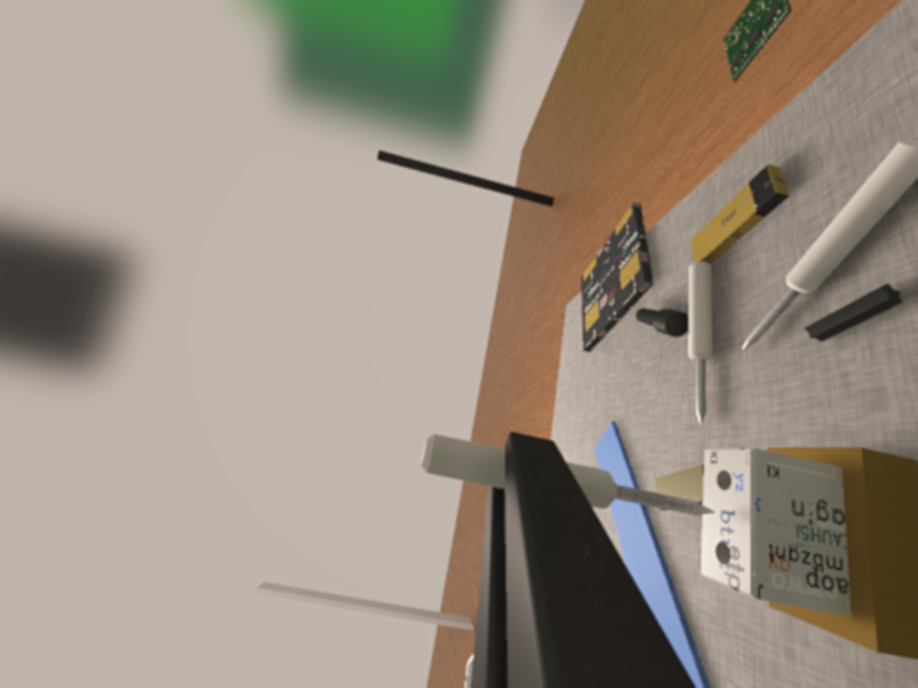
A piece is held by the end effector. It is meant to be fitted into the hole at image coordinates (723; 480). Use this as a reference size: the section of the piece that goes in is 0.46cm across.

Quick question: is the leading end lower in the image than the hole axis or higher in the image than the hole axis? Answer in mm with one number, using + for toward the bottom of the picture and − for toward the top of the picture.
10.9
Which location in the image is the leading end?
[714, 512]
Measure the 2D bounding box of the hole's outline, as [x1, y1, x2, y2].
[716, 470, 731, 490]
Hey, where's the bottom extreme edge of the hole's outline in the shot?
[723, 490]
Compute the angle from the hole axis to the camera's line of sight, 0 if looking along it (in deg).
50
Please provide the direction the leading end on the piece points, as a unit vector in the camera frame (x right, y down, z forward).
[0.97, 0.23, 0.09]
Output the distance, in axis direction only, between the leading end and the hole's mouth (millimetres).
2.8
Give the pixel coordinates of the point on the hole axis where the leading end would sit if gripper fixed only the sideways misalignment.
[716, 478]
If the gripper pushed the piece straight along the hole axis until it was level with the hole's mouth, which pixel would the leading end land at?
[722, 513]
